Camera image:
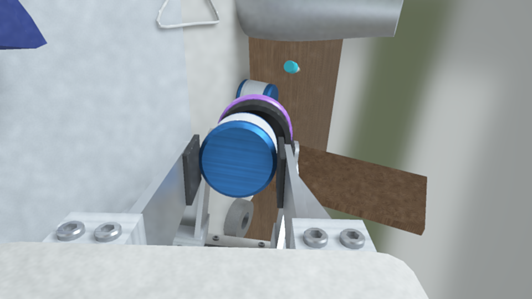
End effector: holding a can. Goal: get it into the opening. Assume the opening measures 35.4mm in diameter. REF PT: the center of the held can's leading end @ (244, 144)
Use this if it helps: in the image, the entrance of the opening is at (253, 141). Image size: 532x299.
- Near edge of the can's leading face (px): (249, 116)
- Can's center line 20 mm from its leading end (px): (240, 153)
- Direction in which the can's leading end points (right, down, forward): [0.02, -0.24, 0.97]
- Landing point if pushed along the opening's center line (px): (245, 140)
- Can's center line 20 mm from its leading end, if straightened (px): (241, 157)
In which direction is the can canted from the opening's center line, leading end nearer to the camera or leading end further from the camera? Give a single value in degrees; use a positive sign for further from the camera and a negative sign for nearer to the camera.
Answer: 5
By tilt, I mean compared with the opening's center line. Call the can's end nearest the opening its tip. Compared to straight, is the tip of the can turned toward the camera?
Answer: No
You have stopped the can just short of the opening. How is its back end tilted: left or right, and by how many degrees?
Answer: Left, 2°
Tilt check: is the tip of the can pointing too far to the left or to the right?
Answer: right
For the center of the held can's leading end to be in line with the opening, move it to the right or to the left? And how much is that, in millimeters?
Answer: 4.5 mm right
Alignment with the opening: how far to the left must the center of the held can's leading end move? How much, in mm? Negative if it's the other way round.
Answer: -4.5
